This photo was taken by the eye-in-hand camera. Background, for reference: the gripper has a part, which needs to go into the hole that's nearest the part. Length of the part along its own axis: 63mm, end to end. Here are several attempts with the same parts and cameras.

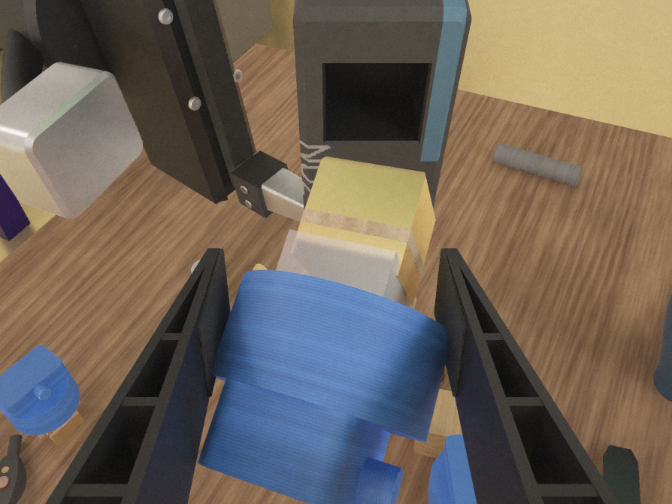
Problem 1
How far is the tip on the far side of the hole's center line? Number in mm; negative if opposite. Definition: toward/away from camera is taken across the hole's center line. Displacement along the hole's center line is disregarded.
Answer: -6.0
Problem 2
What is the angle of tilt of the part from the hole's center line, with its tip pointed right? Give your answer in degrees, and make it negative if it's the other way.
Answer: 19
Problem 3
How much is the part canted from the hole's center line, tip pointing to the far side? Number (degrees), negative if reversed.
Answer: -18
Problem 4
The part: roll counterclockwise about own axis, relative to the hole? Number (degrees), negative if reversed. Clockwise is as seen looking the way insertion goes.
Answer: 12
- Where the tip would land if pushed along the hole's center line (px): [376, 87]

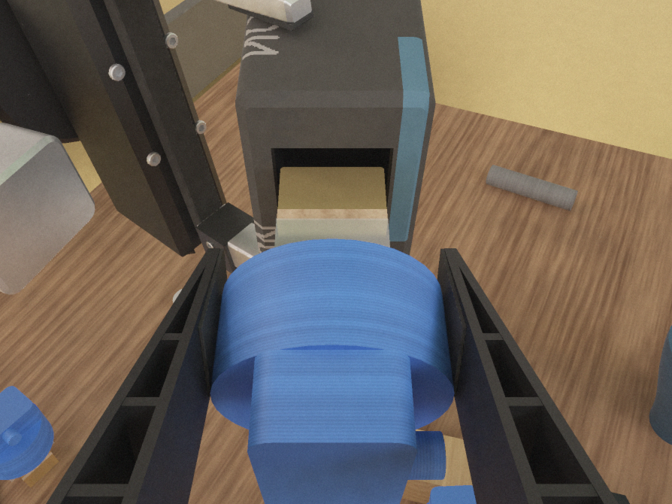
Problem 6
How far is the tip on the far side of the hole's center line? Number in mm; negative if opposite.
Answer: 0.0
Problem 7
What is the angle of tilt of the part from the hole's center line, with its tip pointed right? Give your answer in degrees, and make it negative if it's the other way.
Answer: 0
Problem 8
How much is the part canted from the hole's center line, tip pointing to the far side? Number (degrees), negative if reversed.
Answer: 0
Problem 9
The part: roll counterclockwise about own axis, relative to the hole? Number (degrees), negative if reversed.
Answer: 0
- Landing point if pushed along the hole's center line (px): [332, 189]

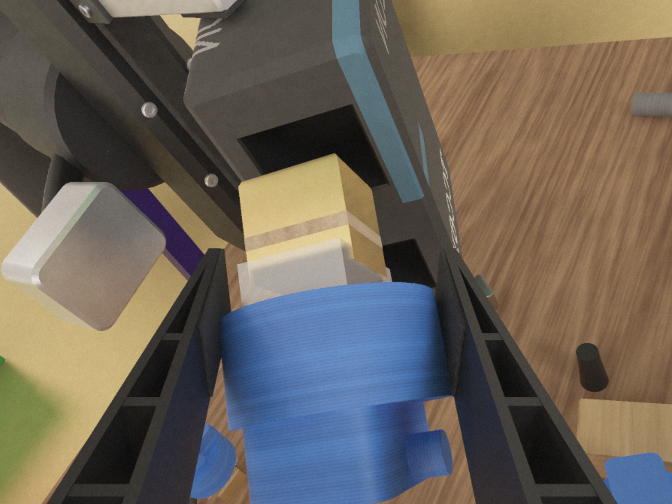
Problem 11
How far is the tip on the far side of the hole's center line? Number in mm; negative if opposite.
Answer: 0.1
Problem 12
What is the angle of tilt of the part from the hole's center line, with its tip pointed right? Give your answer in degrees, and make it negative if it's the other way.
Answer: -9
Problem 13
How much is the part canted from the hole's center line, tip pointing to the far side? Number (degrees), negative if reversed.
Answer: -20
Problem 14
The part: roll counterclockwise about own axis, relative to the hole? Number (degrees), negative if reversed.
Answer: 2
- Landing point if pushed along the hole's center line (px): [308, 163]

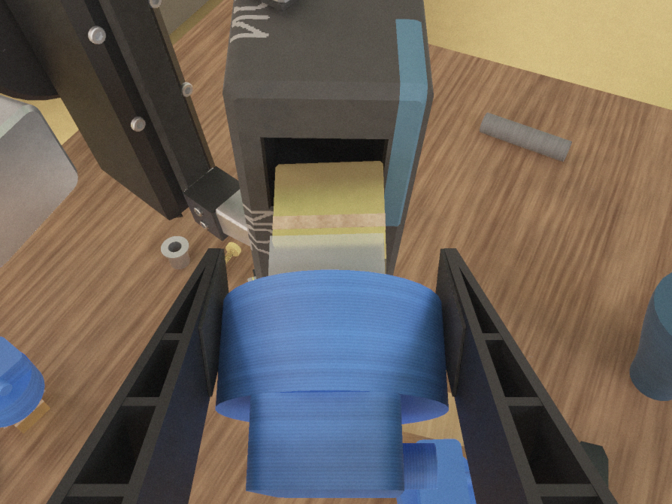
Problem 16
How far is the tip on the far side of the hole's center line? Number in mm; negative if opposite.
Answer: 0.2
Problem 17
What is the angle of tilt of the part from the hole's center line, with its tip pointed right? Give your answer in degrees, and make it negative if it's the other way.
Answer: 0
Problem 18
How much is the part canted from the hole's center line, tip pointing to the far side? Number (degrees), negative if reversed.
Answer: -7
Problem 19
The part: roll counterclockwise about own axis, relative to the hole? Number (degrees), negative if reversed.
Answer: 5
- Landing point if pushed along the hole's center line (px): [332, 177]
